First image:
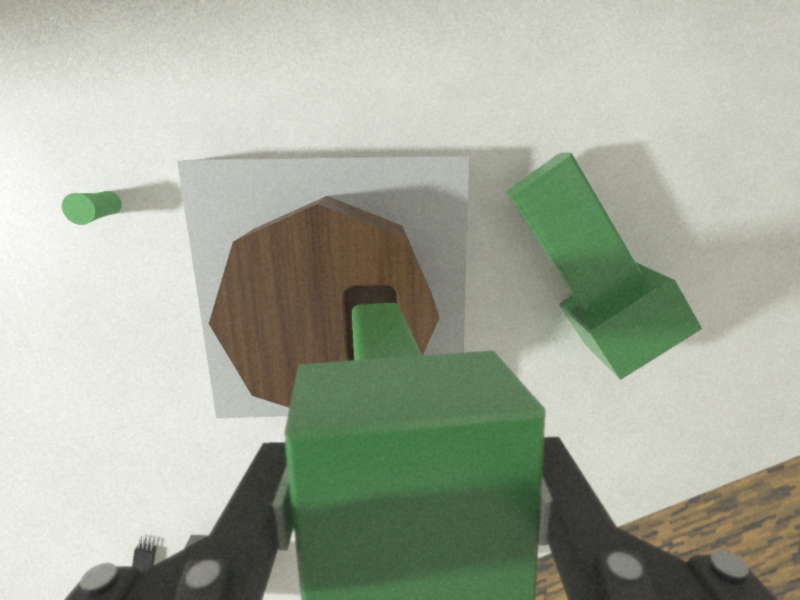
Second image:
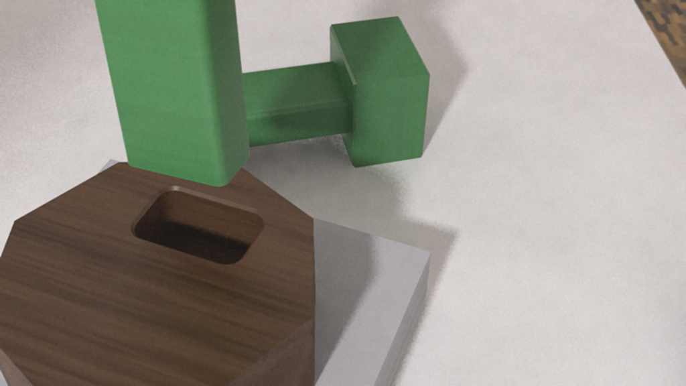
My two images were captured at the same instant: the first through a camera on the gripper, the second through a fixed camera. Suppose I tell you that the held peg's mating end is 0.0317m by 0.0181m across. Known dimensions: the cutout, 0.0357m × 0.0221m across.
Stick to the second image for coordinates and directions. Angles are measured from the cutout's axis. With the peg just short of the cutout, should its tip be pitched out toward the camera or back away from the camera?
Back away from the camera

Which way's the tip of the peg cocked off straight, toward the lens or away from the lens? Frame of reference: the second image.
Toward

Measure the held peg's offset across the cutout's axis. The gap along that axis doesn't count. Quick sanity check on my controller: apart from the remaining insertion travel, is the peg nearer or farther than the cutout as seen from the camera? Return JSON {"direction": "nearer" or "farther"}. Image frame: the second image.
{"direction": "farther"}

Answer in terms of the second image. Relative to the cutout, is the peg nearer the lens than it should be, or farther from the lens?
Farther

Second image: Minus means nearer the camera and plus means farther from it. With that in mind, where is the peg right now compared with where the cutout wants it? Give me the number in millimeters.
+3 mm
